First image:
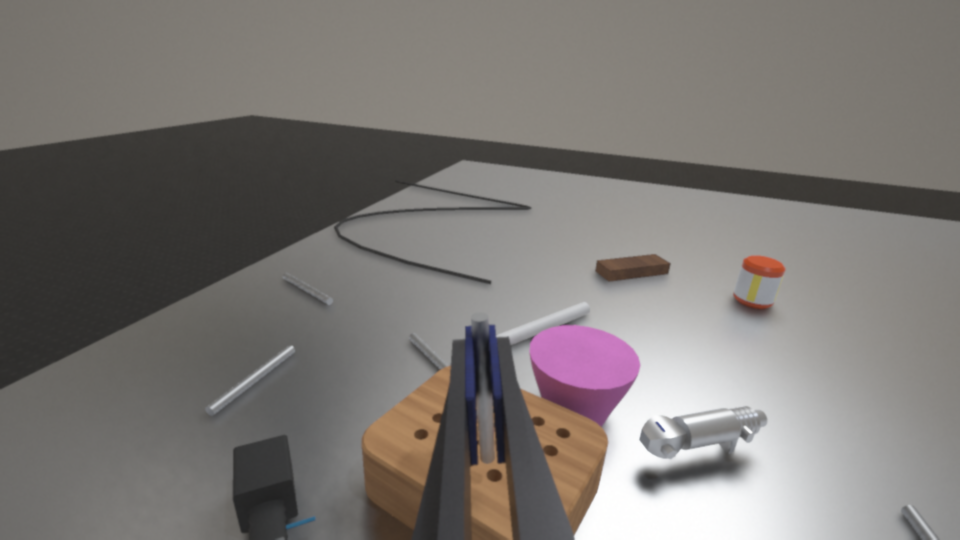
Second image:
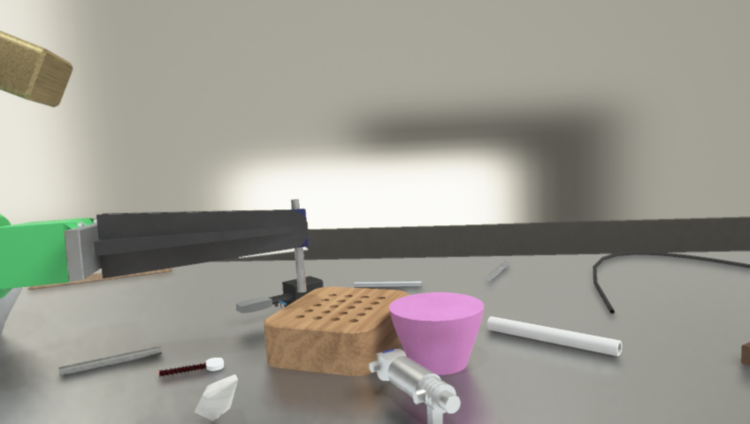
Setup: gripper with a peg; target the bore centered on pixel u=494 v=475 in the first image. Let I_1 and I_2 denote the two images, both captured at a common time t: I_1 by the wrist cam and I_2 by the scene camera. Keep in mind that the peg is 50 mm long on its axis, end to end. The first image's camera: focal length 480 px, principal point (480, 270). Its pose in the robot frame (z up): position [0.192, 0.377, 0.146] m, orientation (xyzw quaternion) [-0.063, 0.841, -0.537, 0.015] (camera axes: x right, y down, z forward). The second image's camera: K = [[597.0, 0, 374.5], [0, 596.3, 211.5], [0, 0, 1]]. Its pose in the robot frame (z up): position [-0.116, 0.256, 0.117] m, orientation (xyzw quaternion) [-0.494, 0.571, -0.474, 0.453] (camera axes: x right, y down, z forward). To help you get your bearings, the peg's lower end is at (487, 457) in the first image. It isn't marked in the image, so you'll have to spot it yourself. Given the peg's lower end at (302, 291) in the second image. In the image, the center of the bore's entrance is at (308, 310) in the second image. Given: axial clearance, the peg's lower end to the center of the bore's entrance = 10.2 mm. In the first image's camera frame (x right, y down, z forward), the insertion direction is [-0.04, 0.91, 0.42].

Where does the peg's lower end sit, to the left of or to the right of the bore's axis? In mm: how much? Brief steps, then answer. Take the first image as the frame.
Tip at (487, 457), bore at (494, 475)
Gap along the axis ≈ 10.2 mm
Pushed straight in, it lands at (485, 481)
Its miss has a component of 7.9 px to the left
Scale that way ≈ 3.15 px/mm
Offset = 7.9 / 3.15 = 2.5 mm
Answer: left, 2.5 mm
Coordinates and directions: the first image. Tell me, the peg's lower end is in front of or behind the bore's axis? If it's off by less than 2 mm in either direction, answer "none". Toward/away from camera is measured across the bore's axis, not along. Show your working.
The first image: tip at (487, 457), bore at (494, 475)
The second image: tip at (302, 291), bore at (308, 310)
Let g be the gap along the axis, d the offset away from the first image's camera, and s the offset to the right in the first image
s ≈ -2.5 mm
In the first image it looks 4.7 mm out along the axis: 0.67 g + 0.74 d + 0.01 s = 4.7
In the second image it looks 10.4 mm out along the axis: 0.96 g + 0.01 d - 0.29 s = 10.4
Solving: g = 10.1 mm, d = -2.8 mm
Answer: in front
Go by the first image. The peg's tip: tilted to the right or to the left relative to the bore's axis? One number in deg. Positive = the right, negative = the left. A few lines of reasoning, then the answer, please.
Tip at (487, 457)
50 mm back along its center line: (479, 316)
If it were straight, that would be at (496, 316)
The difference has a component of 17.3 px to the left
At about 3.82 px/mm, that's 17.3 / 3.82 = 4.5 mm
Its top leans asin(4.5 / 50) = 5° that way, so its tip points to the right
Answer: +5
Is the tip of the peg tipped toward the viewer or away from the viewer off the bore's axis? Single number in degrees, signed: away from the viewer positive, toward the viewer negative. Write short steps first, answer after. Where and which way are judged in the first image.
Tip at (487, 457)
50 mm back along its center line: (479, 316)
If it were straight, that would be at (496, 316)
The difference has a component of 0.9 px toward the viewer
At about 1.95 px/mm, that's 0.9 / 1.95 = 0.5 mm
Its top leans asin(0.5 / 50) = 1° that way, so its tip points away from the viewer
Answer: +1
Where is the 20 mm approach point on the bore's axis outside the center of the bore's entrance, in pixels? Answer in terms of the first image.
(498, 427)
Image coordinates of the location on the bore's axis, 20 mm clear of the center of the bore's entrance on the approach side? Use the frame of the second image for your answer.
(306, 274)
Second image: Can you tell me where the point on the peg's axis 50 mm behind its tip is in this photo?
(294, 199)
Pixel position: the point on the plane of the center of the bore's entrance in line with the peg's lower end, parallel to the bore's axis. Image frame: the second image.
(303, 309)
